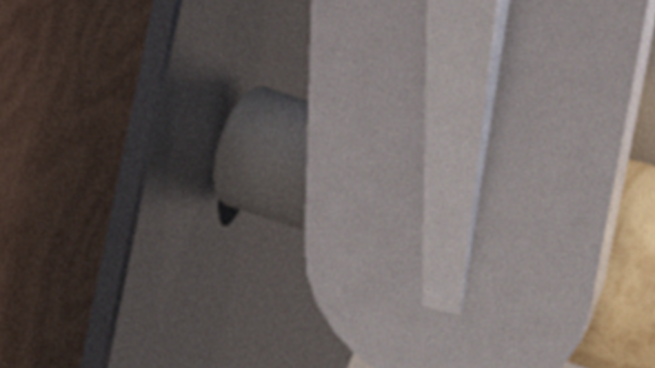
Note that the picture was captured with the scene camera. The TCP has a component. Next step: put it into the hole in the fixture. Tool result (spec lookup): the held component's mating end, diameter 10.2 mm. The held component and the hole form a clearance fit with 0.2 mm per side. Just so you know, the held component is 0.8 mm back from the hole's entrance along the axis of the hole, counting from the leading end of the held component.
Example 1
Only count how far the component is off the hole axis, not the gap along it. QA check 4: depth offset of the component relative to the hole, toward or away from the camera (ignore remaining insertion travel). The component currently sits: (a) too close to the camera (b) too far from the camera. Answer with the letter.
a

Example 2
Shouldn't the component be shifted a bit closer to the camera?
No

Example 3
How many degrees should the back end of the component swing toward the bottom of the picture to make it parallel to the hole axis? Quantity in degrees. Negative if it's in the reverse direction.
-3

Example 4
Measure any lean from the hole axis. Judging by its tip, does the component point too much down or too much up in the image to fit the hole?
up

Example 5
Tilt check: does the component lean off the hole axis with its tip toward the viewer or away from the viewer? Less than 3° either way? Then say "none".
away

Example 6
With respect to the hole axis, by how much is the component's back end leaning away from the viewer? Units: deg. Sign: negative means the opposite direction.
-8

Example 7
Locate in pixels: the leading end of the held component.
[241, 144]

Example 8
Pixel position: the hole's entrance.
[240, 164]

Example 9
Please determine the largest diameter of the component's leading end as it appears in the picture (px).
117

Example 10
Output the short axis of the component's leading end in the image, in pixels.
44

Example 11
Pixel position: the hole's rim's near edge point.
[224, 160]

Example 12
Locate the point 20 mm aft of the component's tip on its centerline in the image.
[460, 215]

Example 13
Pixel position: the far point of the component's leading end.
[262, 150]

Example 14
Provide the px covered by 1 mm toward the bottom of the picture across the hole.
12.0

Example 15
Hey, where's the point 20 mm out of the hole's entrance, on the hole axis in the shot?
[467, 224]

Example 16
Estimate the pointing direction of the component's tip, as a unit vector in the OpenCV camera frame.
[-0.87, -0.33, 0.36]

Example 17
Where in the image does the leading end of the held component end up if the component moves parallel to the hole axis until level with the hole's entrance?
[232, 142]

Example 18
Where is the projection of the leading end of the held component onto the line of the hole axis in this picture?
[249, 167]
